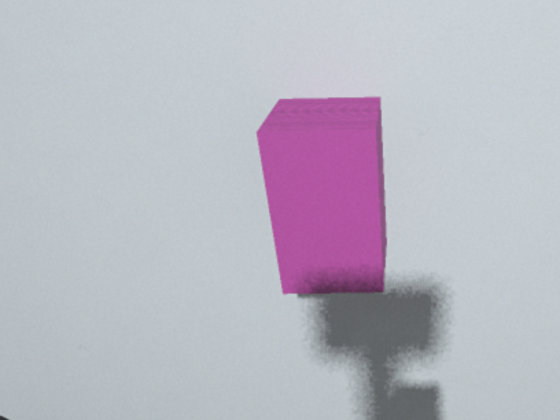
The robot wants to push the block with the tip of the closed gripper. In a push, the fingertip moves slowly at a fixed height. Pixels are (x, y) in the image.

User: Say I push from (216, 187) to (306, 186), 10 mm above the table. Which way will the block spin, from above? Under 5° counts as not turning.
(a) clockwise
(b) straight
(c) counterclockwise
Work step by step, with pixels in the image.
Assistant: In the image, it goes mostly right.
The center of mass is at (331, 195). Projected to the push's height, it's at (334, 186).
The push's line passes through the center of mass.
Pushing right, through the center of mass, slides it with almost no turn.
Answer: b
